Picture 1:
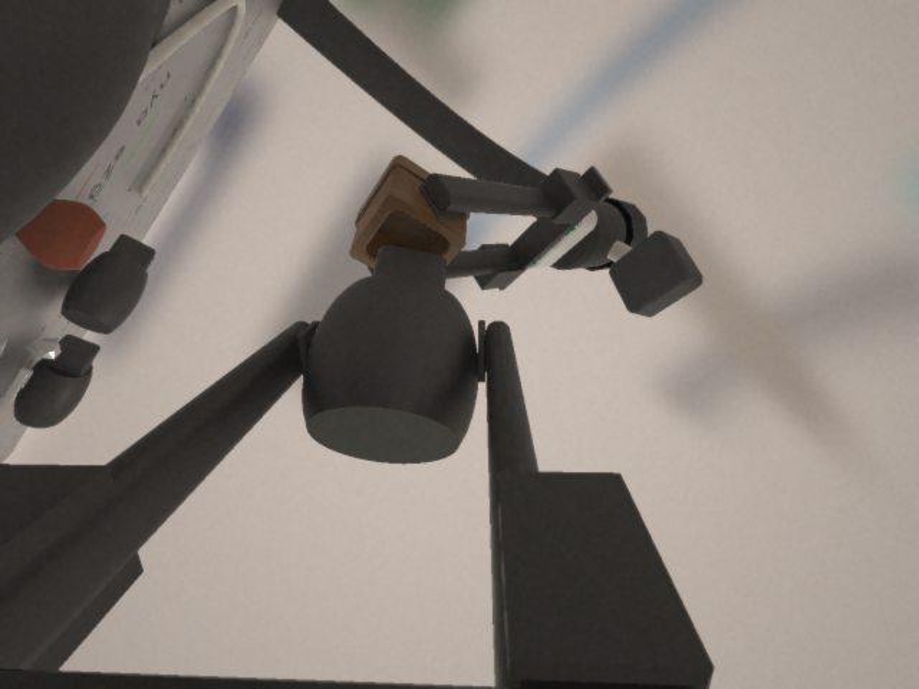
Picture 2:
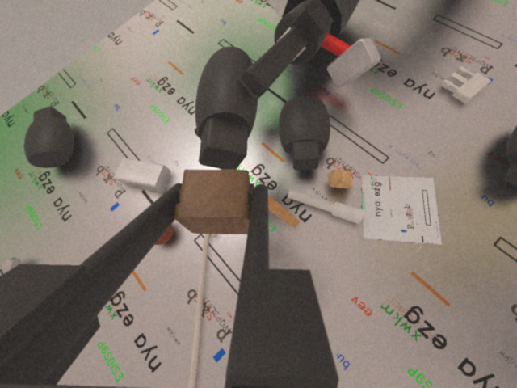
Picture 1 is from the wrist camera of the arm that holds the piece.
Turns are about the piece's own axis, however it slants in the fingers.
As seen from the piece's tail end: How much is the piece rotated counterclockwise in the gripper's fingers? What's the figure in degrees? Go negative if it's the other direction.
-14

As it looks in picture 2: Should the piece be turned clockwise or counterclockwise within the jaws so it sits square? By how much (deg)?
14° clockwise

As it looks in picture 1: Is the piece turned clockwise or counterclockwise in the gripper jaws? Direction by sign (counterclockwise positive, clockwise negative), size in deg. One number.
-14
